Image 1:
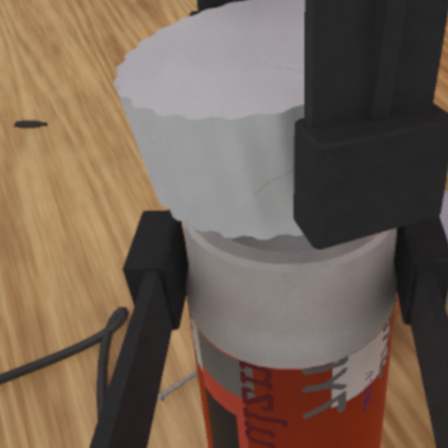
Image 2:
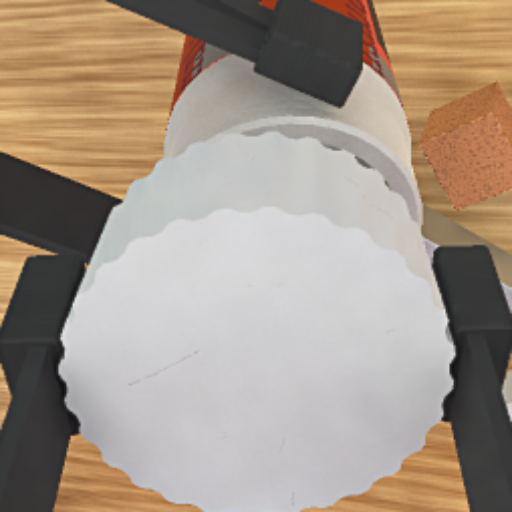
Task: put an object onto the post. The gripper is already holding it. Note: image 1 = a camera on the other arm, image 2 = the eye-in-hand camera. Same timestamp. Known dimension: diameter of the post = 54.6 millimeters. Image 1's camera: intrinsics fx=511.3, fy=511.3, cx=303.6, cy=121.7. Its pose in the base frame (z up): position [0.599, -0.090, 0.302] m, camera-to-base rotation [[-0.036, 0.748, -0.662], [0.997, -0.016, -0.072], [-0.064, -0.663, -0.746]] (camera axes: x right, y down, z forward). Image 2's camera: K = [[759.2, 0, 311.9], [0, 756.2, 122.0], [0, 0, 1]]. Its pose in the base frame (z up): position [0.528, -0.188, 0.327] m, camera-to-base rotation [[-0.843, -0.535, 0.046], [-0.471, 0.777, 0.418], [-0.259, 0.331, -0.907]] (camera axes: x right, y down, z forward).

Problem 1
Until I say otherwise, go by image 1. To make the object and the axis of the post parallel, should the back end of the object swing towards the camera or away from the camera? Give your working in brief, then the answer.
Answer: If it were straight, the object would be seen about 61° from end-on
It's seen about 57° from end-on
Its back end leans 61 - 57 = 4° towards the camera, so its leading end points away from the camera
So: Away

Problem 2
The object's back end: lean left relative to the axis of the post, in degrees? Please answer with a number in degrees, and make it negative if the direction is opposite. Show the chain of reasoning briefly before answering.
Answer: Leading end at (284, 143)
20 mm back along its center line: (269, 64)
If it were straight, that would be at (283, 60)
The difference has a component of 13.6 px left
At about 4.8 px/mm, that's 13.6 / 4.8 = 2.8 mm
Its back end leans asin(2.8 / 20) = 8° that way, so its leading end points right
So: +8

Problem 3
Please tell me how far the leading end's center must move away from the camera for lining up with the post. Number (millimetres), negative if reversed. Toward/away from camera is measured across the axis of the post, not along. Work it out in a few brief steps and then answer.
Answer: Image 1: leading end at (284, 143), post at (290, 192)
Image 2: leading end at (263, 280), post at (291, 230)
Let g be the gap along the axis, d the offset away from image 1's camera, and s the offset to the right in image 1
s ≈ -1.2 mm
In image 1 it looks 11.1 mm out along the axis: 0.82 g + 0.57 d = 11.1
In image 2 it looks -5.6 mm across the axis (right is positive): 0.92 d - 0.4 s = -5.6
Solving: g = 18.1 mm, d = -6.6 mm
So: +6.6

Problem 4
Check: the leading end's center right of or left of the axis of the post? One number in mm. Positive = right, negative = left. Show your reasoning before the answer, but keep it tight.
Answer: Leading end at (284, 143), post at (290, 192)
Gap along the axis ≈ 18.0 mm
Pushed straight on, it lands at (286, 208)
Its miss has a component of 4.8 px left
Scale that way ≈ 4.01 px/mm
Offset = 4.8 / 4.01 = 1.2 mm
So: -1.2

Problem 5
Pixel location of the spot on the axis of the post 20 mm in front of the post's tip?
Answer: (289, 122)

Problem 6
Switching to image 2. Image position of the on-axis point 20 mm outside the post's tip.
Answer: (294, 301)

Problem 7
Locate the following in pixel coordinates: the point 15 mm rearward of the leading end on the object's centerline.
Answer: (261, 333)

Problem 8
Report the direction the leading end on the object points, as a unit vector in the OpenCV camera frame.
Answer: [-0.03, -0.40, 0.92]

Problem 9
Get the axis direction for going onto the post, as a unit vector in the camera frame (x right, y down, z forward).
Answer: [-0.05, -0.54, 0.84]

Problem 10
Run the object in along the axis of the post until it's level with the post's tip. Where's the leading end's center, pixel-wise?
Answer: (263, 217)
